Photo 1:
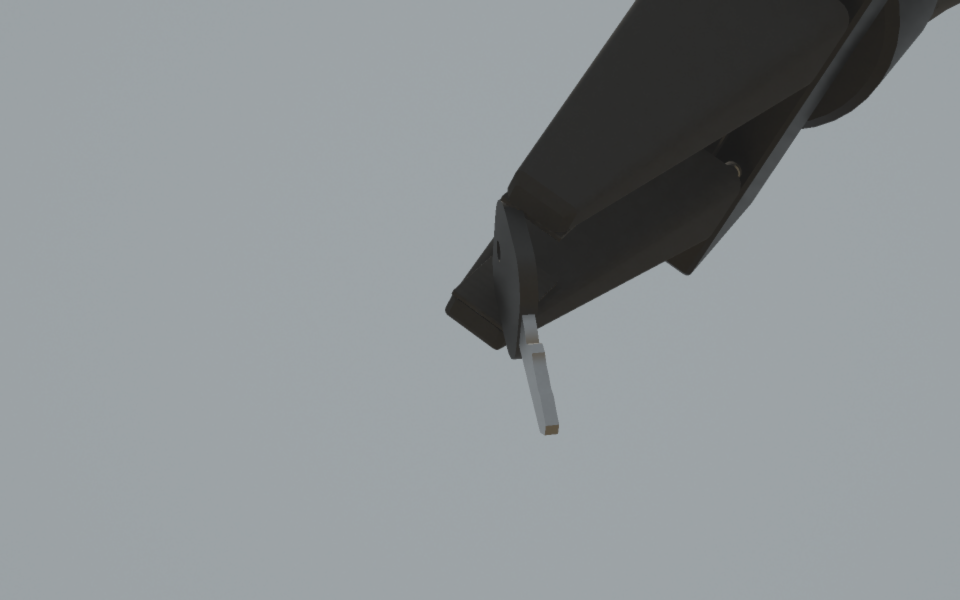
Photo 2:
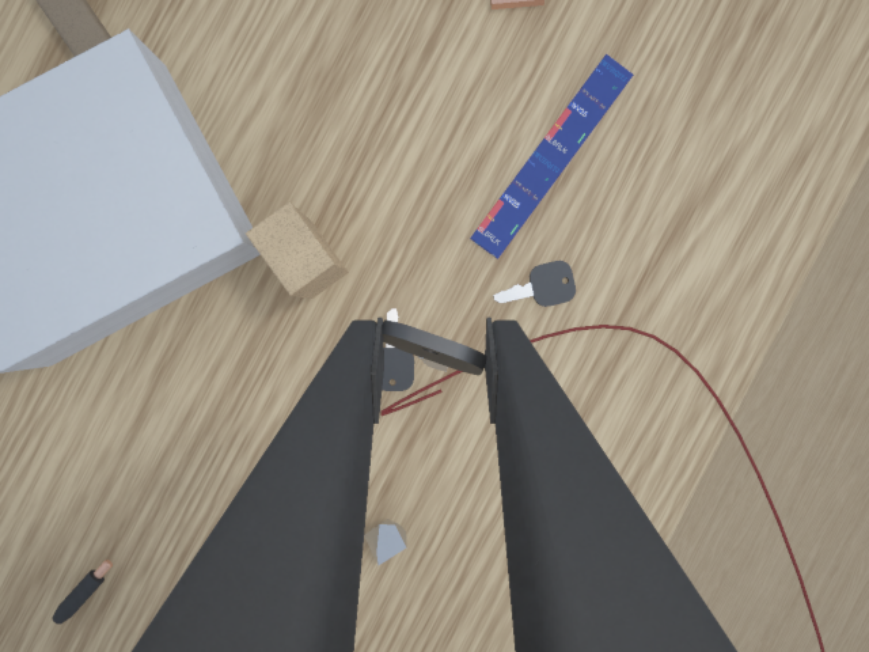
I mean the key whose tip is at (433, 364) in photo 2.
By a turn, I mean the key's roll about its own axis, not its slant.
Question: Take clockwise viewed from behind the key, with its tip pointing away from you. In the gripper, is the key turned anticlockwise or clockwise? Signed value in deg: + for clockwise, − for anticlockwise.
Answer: 20
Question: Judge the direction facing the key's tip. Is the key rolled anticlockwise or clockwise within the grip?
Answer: anticlockwise
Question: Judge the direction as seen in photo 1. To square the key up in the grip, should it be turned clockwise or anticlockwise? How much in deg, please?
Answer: 20 degrees clockwise
